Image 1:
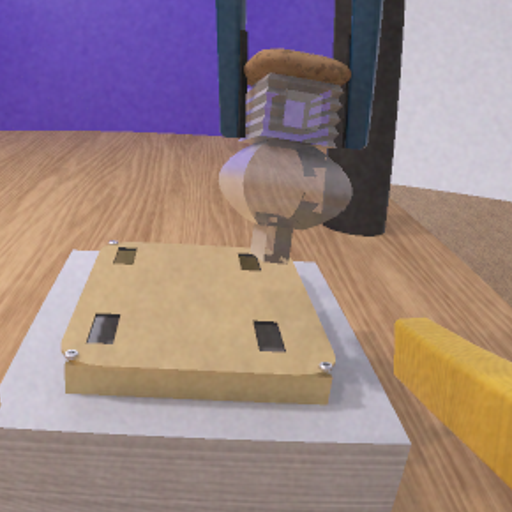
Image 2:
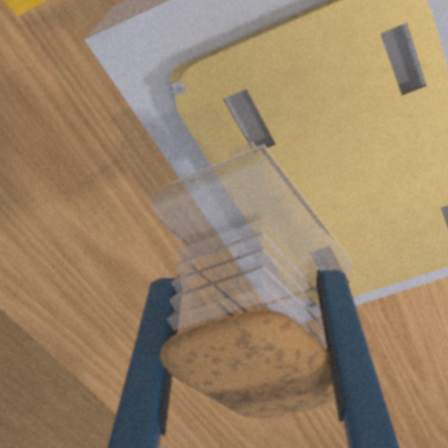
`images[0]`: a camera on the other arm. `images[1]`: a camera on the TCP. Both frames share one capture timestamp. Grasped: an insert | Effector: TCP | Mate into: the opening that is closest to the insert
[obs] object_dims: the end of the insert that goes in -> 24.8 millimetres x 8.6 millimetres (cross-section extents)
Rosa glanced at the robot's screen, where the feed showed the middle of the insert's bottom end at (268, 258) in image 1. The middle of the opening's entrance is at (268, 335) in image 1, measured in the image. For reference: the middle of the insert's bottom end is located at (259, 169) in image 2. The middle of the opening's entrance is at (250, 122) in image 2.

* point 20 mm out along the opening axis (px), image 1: (274, 284)
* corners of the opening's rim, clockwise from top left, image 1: (252, 320), (277, 321), (286, 352), (259, 351)
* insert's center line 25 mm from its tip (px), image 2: (260, 231)
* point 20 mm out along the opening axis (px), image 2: (248, 151)
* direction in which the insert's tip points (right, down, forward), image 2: [-0.06, -0.70, 0.71]
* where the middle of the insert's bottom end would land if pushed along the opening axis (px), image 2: (260, 126)
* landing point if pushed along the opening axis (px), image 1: (260, 331)
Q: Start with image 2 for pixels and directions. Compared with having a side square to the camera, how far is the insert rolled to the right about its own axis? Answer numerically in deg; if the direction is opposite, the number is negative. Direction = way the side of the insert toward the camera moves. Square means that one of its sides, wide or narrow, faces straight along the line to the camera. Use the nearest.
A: -28
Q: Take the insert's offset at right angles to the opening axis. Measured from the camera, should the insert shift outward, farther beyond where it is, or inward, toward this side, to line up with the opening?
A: Inward
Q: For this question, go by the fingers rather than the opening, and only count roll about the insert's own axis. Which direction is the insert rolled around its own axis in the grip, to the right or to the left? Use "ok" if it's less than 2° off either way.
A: left
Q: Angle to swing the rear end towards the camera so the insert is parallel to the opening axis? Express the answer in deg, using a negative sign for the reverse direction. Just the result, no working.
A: +11
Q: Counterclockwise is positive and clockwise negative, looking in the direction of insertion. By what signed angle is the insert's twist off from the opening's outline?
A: +4°
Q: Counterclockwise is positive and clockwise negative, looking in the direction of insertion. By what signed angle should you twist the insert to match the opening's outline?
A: -4°
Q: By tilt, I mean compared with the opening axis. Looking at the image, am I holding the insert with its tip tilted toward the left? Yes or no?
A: Yes
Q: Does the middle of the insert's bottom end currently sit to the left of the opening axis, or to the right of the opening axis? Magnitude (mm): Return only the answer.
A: right, 4.0 mm
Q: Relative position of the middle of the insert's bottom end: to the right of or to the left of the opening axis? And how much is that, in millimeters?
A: right, 4.0 mm
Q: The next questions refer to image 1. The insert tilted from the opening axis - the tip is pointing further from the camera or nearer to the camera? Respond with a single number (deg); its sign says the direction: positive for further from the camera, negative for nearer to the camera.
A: -11
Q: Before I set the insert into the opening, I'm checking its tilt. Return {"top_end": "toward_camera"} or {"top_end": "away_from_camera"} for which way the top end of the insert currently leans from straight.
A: {"top_end": "away_from_camera"}
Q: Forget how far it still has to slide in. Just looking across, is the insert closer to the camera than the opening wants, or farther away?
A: farther away
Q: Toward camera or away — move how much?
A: 2.7 mm toward the camera.
